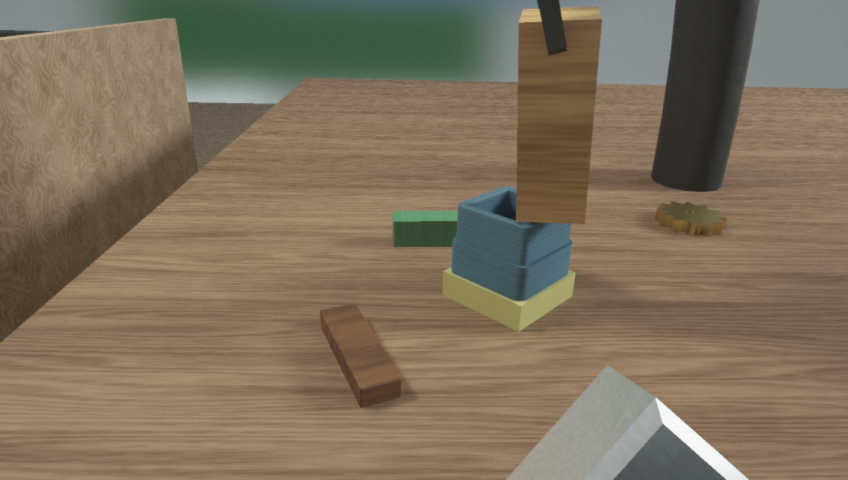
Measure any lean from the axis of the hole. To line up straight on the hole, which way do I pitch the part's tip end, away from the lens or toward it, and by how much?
Toward the lens, 7°

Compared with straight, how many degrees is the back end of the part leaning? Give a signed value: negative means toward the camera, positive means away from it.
-7°

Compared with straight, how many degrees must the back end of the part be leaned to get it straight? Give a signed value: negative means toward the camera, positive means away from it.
+7°

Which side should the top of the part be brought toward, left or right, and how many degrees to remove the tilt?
Right, 4°

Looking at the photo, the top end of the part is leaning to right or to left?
left

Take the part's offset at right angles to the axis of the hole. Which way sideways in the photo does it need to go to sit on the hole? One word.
left

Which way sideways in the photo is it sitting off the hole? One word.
right

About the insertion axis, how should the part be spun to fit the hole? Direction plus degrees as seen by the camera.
CW 32°

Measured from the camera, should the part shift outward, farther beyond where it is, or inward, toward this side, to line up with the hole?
Outward
